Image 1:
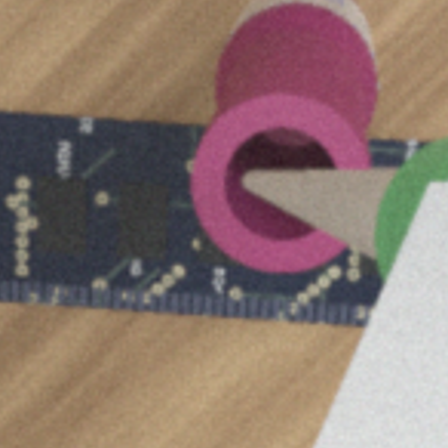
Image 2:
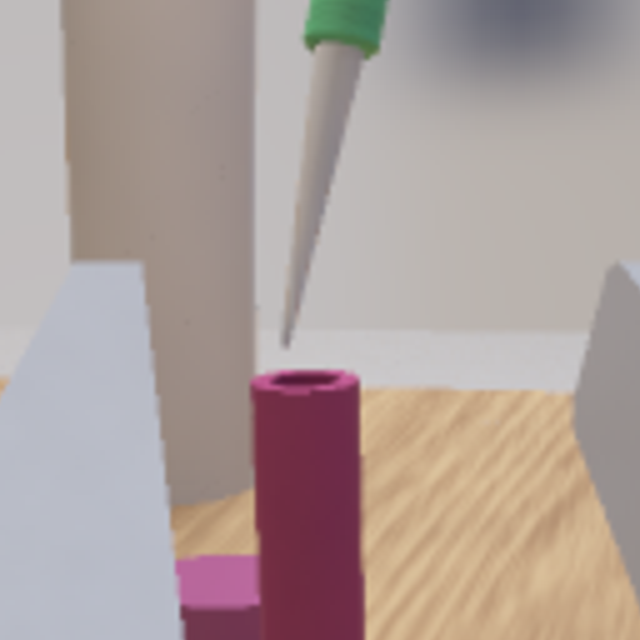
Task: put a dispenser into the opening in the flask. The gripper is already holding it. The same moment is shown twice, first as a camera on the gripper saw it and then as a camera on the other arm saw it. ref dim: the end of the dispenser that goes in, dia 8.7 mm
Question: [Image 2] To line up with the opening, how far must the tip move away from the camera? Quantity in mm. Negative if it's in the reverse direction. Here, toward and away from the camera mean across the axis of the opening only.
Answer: -0.1
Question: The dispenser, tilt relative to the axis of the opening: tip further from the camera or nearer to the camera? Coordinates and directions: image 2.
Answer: Nearer
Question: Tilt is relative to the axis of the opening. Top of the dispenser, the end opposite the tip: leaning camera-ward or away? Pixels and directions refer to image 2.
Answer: Away
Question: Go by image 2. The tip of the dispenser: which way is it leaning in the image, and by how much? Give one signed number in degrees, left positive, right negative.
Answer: 12°
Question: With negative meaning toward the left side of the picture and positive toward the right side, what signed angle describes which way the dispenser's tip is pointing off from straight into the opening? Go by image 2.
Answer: -12°
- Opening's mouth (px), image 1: [281, 184]
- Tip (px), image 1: [251, 180]
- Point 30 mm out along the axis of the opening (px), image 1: [270, 261]
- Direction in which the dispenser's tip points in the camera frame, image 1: [-0.32, -0.16, 0.93]
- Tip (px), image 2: [284, 346]
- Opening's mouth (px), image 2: [304, 379]
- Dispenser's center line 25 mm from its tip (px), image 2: [311, 203]
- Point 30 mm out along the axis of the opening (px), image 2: [299, 203]
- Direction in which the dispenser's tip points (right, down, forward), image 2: [-0.19, 0.98, -0.03]
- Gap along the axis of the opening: 5.9 mm
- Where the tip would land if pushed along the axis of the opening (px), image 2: [285, 380]
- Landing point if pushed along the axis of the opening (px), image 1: [254, 168]
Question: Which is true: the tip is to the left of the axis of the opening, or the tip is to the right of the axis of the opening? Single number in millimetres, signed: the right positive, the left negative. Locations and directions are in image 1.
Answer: -2.8
